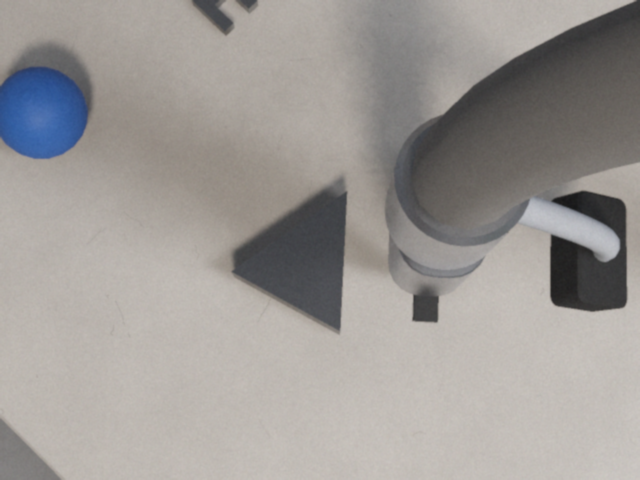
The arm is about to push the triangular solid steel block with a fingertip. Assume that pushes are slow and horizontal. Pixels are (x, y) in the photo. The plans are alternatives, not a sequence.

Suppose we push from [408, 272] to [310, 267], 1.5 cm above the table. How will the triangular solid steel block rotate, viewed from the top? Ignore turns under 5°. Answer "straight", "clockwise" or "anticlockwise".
straight

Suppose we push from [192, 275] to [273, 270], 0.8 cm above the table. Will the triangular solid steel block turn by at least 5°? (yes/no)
no

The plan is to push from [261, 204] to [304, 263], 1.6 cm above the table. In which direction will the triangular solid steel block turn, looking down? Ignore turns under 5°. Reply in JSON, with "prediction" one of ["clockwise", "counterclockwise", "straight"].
{"prediction": "straight"}

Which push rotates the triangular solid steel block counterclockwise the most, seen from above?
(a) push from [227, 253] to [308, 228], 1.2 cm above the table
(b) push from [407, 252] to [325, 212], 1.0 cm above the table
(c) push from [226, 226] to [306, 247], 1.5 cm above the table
(b)

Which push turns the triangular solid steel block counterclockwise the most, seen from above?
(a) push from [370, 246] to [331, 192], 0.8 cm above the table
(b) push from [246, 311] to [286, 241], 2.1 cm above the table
(a)
